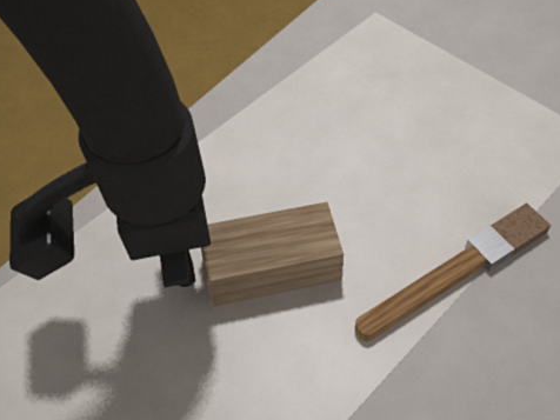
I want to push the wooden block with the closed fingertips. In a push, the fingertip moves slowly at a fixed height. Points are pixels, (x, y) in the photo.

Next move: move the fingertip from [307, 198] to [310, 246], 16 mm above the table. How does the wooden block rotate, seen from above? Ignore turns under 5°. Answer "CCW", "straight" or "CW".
CW
